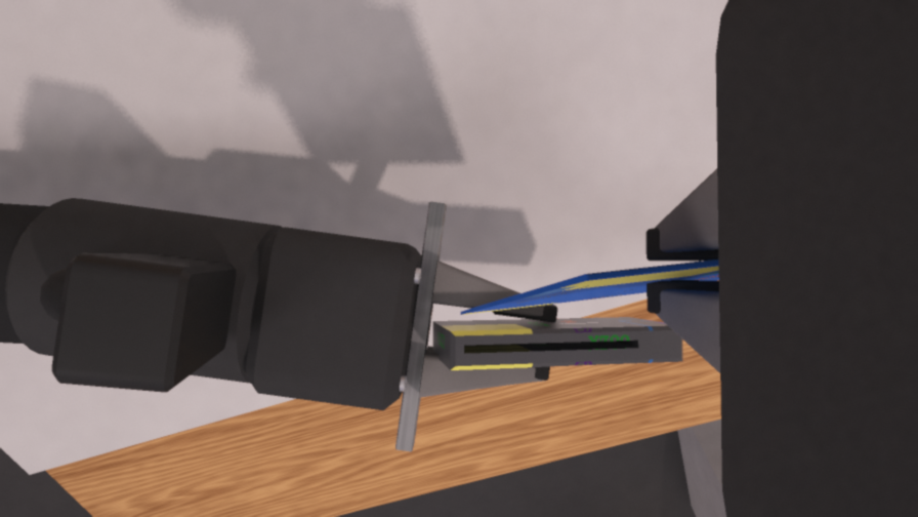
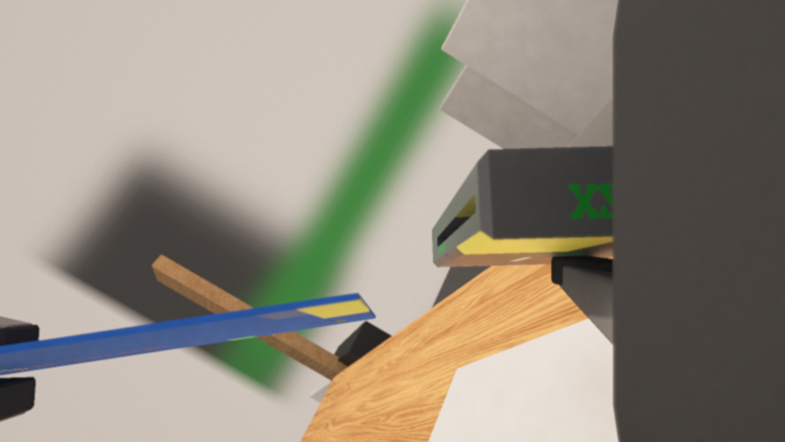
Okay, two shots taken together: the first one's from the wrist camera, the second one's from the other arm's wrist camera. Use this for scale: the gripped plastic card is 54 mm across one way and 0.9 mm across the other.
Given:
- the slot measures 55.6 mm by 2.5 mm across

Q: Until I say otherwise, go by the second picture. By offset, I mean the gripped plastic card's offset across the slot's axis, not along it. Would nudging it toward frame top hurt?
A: No
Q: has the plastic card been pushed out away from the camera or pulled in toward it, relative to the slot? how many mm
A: pulled in toward the camera, 6 mm
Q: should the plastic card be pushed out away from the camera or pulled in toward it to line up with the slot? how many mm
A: pushed out away from the camera, 6 mm
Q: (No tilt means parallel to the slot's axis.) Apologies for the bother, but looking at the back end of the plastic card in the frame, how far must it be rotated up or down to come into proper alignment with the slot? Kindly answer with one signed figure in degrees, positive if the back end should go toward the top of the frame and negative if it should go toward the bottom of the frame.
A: +6.9°
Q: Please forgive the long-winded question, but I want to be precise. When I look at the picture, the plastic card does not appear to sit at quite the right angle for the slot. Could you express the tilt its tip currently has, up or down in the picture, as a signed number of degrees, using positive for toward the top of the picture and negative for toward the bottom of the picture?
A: +6.9°
